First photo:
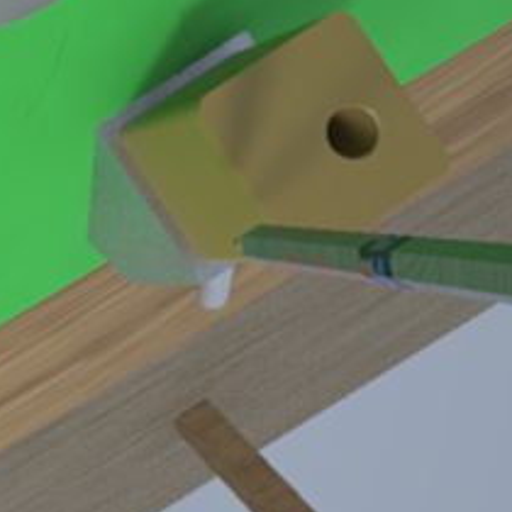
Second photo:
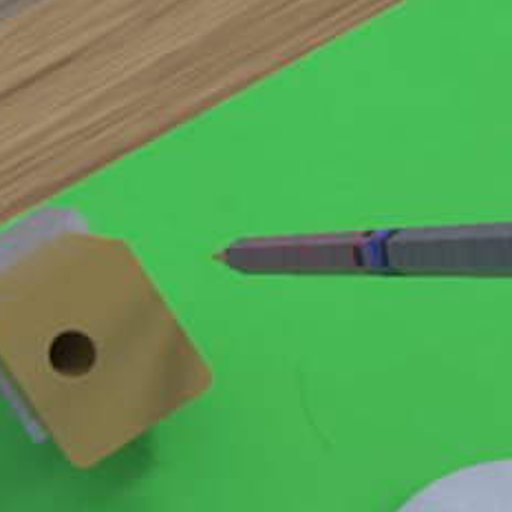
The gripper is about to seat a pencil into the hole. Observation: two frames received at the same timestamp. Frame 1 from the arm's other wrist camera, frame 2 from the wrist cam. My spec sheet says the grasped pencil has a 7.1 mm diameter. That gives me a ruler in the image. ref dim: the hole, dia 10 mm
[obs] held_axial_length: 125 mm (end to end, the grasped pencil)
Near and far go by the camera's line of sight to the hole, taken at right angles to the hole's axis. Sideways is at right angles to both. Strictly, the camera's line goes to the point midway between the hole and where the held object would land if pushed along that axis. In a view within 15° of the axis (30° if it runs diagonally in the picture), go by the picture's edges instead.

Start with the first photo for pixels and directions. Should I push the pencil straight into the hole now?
No. Swing the pencil's rear end 4 deg up in the image and 7 deg farther from the camera, pivoting on its leading end. Move the pencil 17 mm up in the image and 30 mm farther from the camera. Then slide it straight in.
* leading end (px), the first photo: [236, 241]
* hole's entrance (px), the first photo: [353, 132]
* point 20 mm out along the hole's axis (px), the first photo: [429, 115]
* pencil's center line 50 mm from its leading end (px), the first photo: [396, 260]
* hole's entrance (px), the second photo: [72, 355]
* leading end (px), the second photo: [214, 256]
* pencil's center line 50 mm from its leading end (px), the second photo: [386, 252]
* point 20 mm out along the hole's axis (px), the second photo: [100, 374]
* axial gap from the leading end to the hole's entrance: 8 mm
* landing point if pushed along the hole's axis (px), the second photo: [199, 253]
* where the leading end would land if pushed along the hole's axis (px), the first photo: [214, 242]
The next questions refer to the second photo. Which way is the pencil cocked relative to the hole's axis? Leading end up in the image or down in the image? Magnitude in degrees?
down, 7 deg
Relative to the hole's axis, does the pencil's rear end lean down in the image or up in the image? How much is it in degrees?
up, 7 deg
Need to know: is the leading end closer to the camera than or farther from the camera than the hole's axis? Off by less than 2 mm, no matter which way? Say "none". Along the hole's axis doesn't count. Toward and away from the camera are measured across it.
farther
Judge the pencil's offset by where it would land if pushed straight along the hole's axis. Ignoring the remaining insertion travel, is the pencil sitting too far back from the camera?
Yes.
